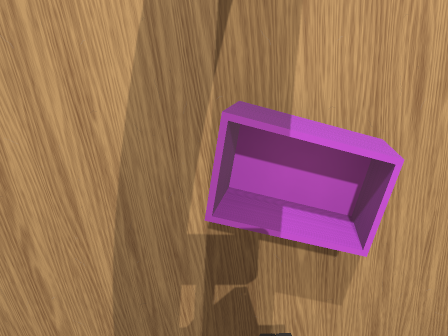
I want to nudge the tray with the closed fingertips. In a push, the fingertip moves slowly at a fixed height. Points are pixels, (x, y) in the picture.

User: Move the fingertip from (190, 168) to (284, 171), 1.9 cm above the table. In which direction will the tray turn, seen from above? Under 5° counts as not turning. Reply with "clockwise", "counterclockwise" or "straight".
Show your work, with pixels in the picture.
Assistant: In the picture, it goes mostly right.
The center of mass is at (301, 174).
The push's line passes through the center of mass.
Pushing right, through the center of mass, slides it with almost no turn.
Answer: straight
